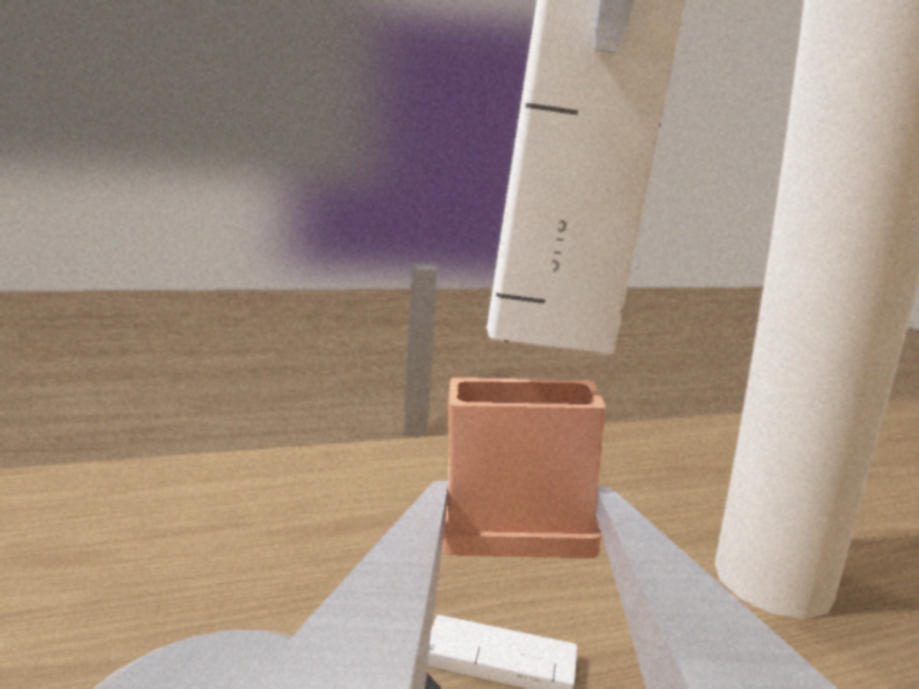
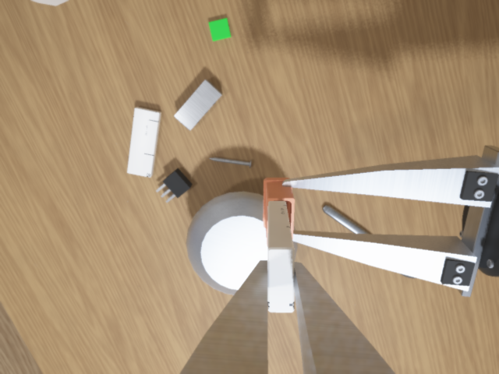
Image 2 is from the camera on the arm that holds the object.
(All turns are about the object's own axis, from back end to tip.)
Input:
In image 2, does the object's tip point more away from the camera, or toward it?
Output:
away
